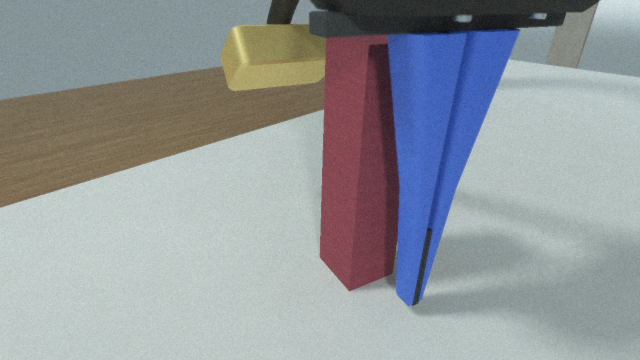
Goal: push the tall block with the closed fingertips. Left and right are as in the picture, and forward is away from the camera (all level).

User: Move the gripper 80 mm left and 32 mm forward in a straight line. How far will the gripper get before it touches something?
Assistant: About 18 mm
